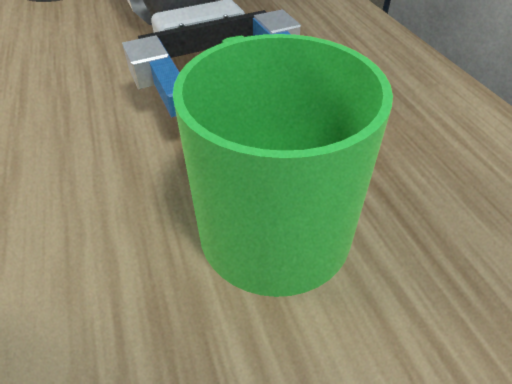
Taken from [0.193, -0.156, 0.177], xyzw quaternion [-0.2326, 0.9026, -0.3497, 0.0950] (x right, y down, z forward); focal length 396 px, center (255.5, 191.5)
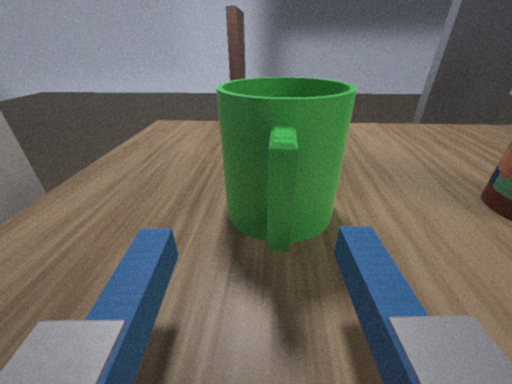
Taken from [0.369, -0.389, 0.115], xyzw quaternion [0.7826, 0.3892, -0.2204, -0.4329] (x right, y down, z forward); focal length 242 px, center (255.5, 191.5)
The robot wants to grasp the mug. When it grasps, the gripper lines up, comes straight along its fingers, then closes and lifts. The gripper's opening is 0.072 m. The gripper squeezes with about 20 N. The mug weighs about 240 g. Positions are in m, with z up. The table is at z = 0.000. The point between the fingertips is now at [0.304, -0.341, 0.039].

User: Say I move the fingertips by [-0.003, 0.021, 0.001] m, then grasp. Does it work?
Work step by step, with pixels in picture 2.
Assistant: Open fingertips: [213, 217] and [356, 216]
Their height above the table: 0.040 m
Way in: clear.
The fingers overlap it by 0.005 m from their tips.
Width at the pads: 0.011 m
Once gripped, the pads press on it head-on.
Weight: about 240 g
Center of mass: [280, 167]
The pads can hold that.
Answer: Yes

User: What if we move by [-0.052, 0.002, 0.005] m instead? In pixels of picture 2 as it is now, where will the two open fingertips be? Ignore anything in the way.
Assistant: [145, 184] and [267, 183]
